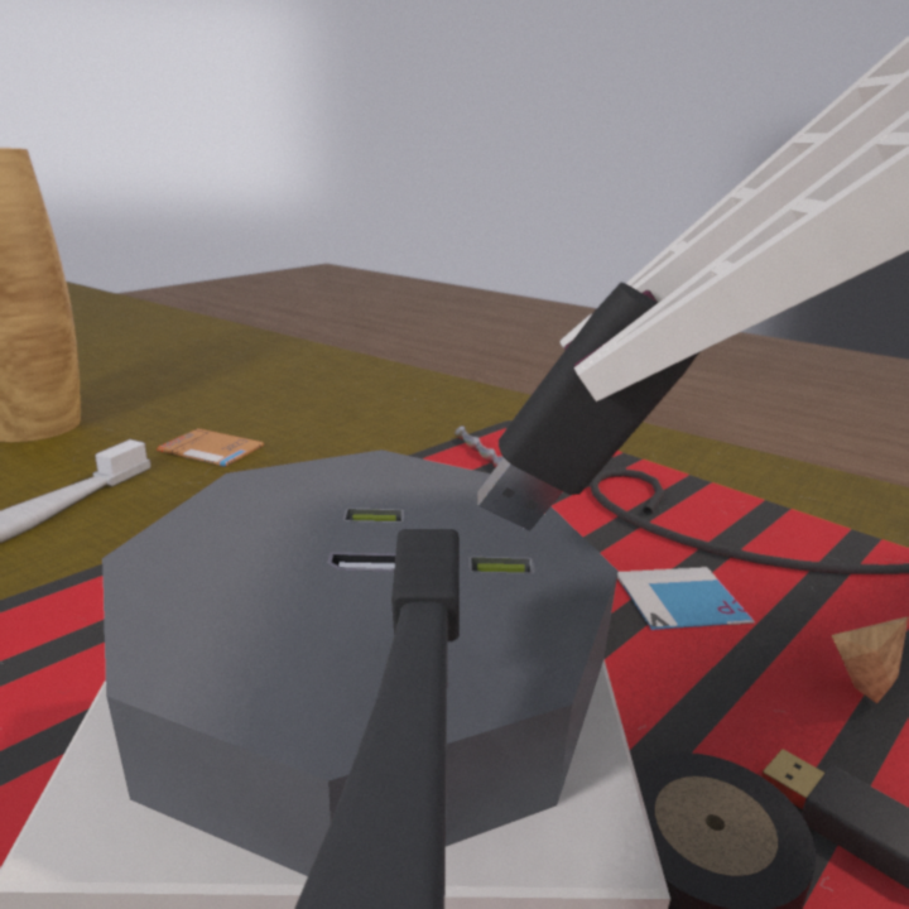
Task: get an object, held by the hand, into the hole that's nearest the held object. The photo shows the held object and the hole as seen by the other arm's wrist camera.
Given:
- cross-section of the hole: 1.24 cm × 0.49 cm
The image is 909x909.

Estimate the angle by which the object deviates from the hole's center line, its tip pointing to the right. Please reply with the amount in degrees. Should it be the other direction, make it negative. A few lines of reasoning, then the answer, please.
Tip at (503, 512)
20 mm back along its center line: (563, 436)
If it were straight, that would be at (510, 417)
The difference has a component of 54.4 px to the right
At about 5.57 px/mm, that's 54.4 / 5.57 = 9.8 mm
Its tail end leans asin(9.8 / 20) = 29° that way, so its tip points to the left
So: -29
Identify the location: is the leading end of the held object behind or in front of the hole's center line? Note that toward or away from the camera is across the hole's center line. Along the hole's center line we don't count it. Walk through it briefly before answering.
Tip at (503, 512), hole at (501, 565)
Gap along the axis ≈ 13.5 mm
Pushed straight in, it lands at (498, 569)
Its miss has a component of 4.8 px toward the viewer
Scale that way ≈ 2.88 px/mm
Offset = 4.8 / 2.88 = 1.7 mm
So: In front
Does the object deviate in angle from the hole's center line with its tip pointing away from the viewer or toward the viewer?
Away
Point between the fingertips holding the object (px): (577, 369)
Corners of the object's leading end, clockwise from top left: (476, 492), (528, 517), (530, 532), (476, 506)
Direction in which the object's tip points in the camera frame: [-0.51, 0.71, 0.48]
